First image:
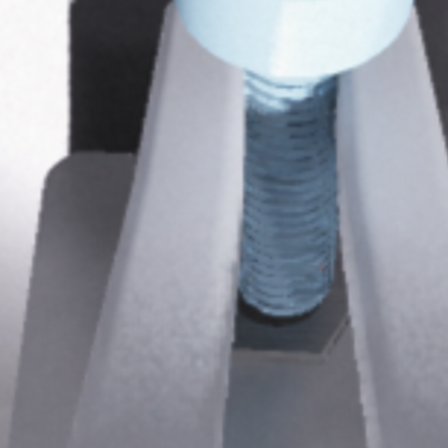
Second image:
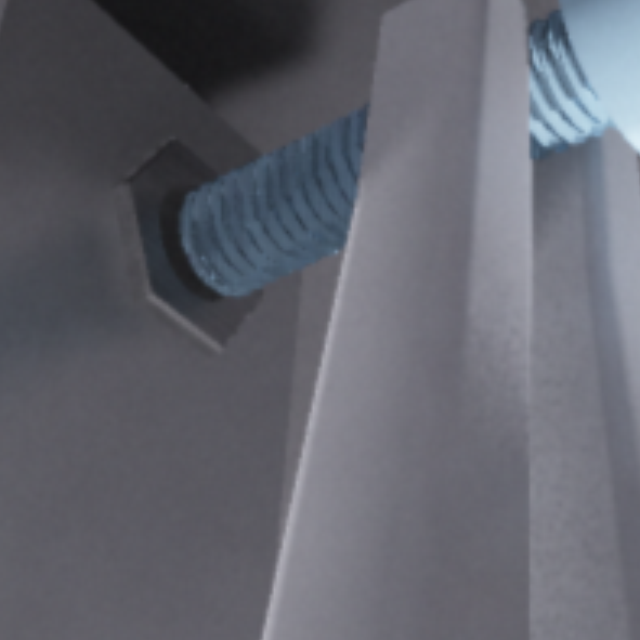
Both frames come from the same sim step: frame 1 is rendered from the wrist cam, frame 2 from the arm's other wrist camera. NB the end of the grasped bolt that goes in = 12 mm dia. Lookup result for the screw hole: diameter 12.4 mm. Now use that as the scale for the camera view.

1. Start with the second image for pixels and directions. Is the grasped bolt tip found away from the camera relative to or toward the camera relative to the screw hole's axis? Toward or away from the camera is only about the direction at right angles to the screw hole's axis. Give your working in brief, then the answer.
The second image: tip at (218, 242), screw hole at (199, 241)
The first image: tip at (283, 274), screw hole at (274, 280)
Let g be the gap along the axis, d the offset away from the second image's camera, and s the offset downward in the second image
s ≈ 0.8 mm
In the second image it looks 1.7 mm out along the axis: 0.83 g + 0.56 d = 1.7
In the first image it looks 1.0 mm across the axis (right is positive): 0.6 d + 0.8 s = 1.0
Solving: g = 1.6 mm, d = 0.6 mm
Final answer: Away
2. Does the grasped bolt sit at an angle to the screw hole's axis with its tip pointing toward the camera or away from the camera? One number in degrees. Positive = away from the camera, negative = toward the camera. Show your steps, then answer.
Tip at (218, 242)
30 mm back along its center line: (457, 129)
If it were straight, that would be at (471, 142)
The difference has a component of 8.0 px toward the camera
At about 4.36 px/mm, that's 8.0 / 4.36 = 1.8 mm
Its tail end leans asin(1.8 / 30) = 3° that way, so its tip points away from the camera
Final answer: 3
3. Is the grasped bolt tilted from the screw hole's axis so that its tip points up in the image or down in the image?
Down
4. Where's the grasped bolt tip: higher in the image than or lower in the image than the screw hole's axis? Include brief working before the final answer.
Tip at (218, 242), screw hole at (199, 241)
Gap along the axis ≈ 1.6 mm
Pushed straight in, it lands at (205, 247)
Its miss has a component of 7.7 px down in the image
Scale that way ≈ 9.95 px/mm
Offset = 7.7 / 9.95 = 0.8 mm
Final answer: Lower
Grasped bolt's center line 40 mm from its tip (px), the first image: (291, 47)
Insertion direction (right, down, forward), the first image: [-0.09, 0.71, 0.70]
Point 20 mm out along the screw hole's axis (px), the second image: (363, 176)
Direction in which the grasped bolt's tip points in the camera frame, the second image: [-0.81, 0.42, 0.42]
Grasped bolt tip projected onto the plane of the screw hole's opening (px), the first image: (282, 282)
